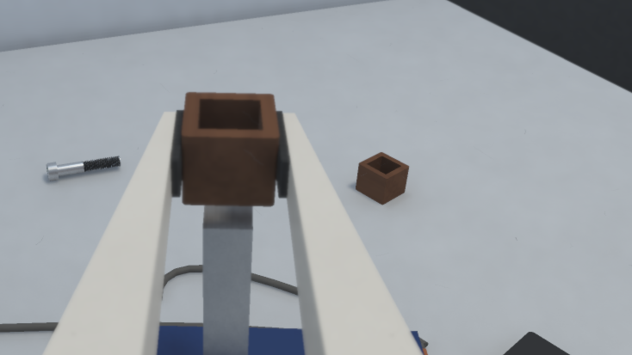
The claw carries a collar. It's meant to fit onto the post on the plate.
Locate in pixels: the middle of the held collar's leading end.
(228, 180)
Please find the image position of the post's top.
(228, 214)
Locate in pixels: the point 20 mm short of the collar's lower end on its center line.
(230, 116)
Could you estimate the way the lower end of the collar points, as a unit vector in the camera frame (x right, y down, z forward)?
[-0.03, 0.85, 0.52]
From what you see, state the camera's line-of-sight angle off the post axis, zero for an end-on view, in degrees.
53 deg
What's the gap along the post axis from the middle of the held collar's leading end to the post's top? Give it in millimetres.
8 mm
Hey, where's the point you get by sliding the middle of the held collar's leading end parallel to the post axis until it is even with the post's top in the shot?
(227, 204)
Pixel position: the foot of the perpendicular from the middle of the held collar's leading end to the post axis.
(228, 189)
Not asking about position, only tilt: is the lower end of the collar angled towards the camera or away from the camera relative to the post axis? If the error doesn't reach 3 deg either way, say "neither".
neither
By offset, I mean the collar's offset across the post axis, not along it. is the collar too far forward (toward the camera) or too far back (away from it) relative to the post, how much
too far back, 4 mm
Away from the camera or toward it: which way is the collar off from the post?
away
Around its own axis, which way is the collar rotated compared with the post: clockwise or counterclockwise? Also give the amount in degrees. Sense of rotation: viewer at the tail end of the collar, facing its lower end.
Counterclockwise, 1 deg
